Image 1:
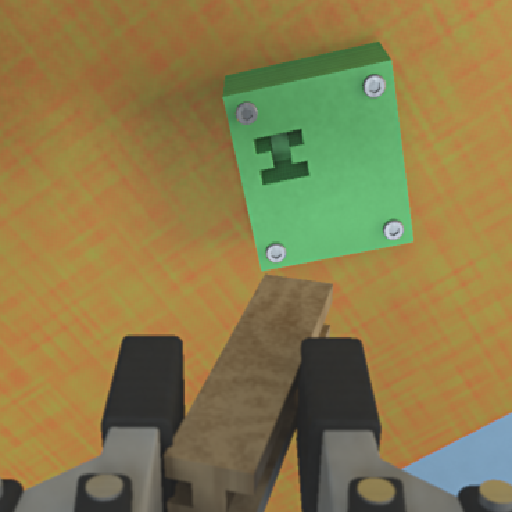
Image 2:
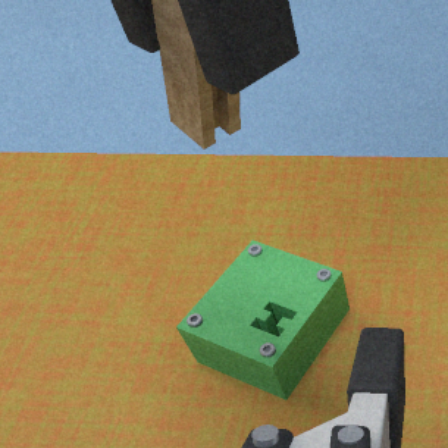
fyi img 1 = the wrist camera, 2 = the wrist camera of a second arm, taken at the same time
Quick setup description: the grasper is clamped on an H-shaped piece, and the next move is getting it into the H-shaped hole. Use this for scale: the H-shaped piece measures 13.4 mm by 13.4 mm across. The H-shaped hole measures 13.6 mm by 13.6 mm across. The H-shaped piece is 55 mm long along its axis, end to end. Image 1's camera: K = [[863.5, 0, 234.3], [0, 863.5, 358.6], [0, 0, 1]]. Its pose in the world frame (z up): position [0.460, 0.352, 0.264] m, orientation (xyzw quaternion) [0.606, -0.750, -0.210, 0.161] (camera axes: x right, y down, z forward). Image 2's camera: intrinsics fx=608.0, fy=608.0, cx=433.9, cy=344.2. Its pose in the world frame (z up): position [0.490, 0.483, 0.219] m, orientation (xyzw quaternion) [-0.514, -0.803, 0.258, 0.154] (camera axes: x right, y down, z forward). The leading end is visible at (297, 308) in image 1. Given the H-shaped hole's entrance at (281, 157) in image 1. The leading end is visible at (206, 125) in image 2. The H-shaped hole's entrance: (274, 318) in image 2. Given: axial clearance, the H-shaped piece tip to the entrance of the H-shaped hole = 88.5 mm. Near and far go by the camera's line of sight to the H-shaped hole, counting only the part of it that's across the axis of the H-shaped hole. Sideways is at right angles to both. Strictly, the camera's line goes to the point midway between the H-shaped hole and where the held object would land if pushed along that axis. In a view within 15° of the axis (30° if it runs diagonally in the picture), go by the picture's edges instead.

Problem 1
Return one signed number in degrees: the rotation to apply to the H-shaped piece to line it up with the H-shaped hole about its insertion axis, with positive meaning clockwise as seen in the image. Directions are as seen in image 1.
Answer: -13
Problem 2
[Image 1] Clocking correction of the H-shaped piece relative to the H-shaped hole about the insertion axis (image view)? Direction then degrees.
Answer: CCW 13 deg
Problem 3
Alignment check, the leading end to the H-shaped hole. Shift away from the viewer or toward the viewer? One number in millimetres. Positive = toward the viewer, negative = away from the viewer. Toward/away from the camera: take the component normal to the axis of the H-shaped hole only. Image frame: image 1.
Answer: +2.0
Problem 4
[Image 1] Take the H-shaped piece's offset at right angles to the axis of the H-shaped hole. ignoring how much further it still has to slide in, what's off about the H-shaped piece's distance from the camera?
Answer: it's too far
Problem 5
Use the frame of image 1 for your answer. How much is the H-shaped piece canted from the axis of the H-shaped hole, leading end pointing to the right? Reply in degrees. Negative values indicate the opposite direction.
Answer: +17
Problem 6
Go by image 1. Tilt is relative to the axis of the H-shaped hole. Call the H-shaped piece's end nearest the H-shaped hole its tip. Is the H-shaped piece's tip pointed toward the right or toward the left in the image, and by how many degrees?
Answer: Toward the right, 17°
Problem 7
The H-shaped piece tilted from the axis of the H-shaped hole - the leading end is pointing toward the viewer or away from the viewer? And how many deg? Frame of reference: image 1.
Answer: 2° toward
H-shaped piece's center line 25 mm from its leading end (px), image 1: (263, 381)
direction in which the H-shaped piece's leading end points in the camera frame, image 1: [0.29, -0.55, 0.78]
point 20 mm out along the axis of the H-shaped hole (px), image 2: (261, 286)
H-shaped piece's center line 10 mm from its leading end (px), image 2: (203, 97)
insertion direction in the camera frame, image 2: [0.02, 0.57, 0.82]
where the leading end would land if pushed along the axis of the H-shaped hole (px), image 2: (277, 315)
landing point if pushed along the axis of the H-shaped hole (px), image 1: (282, 164)
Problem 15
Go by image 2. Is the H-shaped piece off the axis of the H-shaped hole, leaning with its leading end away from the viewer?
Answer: yes
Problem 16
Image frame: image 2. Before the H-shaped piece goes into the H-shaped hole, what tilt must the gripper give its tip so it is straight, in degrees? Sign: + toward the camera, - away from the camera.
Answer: +12°
